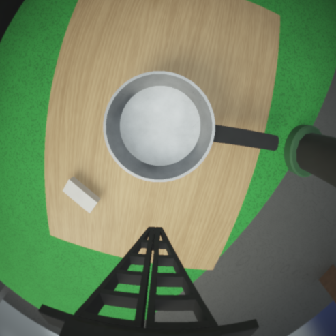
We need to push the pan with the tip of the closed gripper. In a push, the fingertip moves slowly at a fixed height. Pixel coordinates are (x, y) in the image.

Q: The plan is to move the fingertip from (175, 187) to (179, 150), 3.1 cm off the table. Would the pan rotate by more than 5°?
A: Yes.
